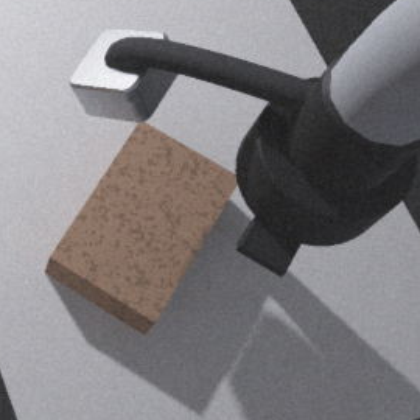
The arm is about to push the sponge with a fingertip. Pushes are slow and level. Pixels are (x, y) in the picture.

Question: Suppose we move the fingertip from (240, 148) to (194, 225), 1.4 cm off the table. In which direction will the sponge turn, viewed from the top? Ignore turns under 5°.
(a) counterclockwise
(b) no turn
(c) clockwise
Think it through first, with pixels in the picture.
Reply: In the picture, it goes mostly down.
The center of mass is at (142, 225).
The push's line passes right of the center of mass.
Pushing down, right of the center of mass, turns it clockwise.
Answer: c
